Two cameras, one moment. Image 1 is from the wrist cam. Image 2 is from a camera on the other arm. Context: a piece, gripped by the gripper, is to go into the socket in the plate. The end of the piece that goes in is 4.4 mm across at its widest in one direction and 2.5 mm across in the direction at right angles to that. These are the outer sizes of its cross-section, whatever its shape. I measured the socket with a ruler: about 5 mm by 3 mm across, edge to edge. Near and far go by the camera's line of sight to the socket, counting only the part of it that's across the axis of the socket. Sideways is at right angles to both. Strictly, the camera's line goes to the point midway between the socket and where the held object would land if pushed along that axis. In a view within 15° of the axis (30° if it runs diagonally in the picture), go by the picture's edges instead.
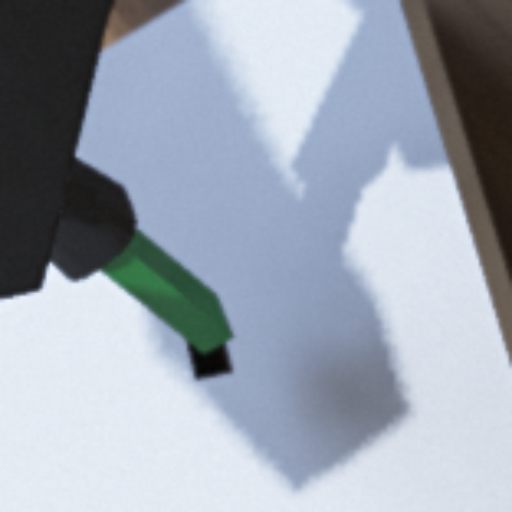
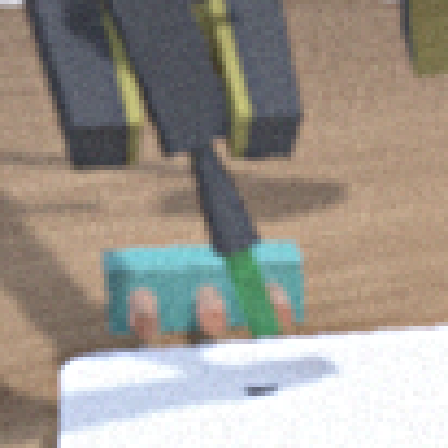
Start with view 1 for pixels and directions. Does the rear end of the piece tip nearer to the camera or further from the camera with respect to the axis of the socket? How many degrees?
10° further
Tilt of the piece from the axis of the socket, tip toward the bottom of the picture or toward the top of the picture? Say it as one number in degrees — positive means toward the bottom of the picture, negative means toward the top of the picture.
13
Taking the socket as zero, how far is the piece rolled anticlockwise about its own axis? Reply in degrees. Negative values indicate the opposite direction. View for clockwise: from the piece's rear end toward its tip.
14
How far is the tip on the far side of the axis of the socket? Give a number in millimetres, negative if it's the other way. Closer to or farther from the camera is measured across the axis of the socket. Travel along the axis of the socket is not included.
-5
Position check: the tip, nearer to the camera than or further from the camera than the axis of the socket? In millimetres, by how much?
5 mm nearer
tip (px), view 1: [212, 327]
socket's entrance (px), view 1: [207, 349]
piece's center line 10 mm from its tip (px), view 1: [124, 256]
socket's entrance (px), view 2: [262, 390]
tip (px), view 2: [269, 334]
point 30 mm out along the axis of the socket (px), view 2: [249, 175]
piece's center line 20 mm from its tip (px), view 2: [219, 199]
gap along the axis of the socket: 7 mm
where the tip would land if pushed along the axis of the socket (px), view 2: [271, 379]
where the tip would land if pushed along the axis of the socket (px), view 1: [265, 348]
